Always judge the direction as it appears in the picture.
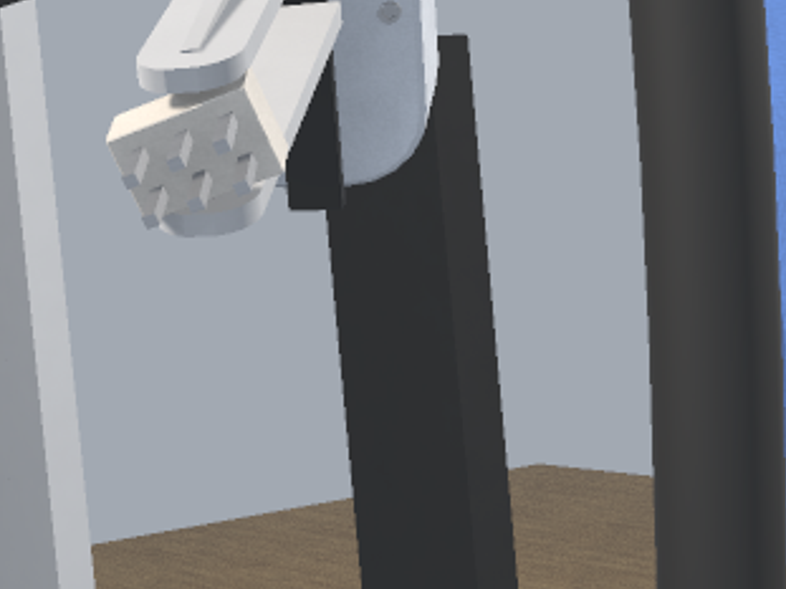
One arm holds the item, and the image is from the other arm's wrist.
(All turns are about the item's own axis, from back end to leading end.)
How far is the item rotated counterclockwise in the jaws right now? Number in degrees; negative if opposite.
17
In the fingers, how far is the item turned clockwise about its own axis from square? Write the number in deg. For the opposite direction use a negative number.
-17
